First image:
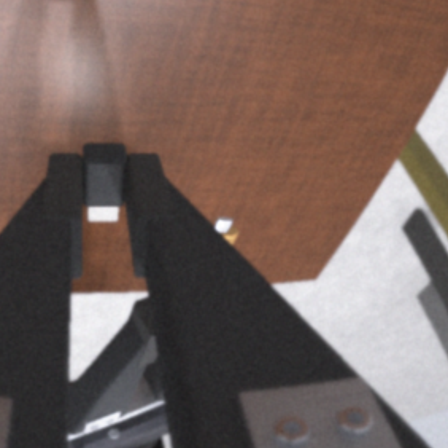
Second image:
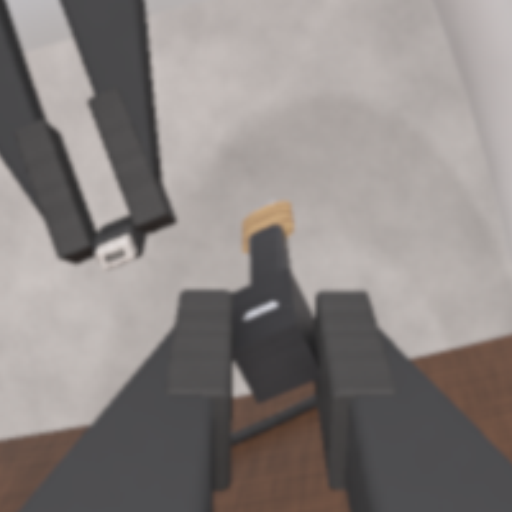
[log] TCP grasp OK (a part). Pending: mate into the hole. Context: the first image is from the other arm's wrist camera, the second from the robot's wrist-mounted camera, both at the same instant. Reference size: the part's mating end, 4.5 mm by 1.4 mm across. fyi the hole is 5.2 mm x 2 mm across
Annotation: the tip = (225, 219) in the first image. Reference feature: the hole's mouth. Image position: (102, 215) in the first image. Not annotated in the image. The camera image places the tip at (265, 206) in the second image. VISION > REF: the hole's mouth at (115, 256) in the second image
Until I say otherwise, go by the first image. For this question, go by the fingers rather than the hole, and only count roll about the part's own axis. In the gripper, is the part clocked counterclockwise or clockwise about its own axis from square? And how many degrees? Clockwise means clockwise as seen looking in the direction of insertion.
Unclear from this view: somewhere between 0° and 30° counterclockwise. A closer look or another angle would help.
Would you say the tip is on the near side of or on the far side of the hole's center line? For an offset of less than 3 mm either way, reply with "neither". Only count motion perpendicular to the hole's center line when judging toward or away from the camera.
far side
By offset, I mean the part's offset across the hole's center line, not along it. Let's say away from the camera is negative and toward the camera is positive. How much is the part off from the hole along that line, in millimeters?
-8.7 mm
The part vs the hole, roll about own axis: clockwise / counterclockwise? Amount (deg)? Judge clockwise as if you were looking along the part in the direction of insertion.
Unclear from this view: probably between 0° and 29° counterclockwise. A closer look or another angle would help.
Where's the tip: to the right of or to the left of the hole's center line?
right
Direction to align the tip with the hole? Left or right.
left
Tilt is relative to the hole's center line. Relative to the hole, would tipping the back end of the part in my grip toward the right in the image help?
Yes
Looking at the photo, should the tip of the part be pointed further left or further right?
It should be pointed further left.
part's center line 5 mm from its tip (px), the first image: (220, 229)
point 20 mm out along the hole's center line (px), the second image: (106, 279)
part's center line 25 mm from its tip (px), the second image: (268, 247)
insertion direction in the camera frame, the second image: [-0.05, -0.13, 0.99]
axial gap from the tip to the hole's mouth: 0.0050 m
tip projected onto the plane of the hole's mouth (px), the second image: (264, 202)
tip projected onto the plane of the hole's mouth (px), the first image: (228, 207)
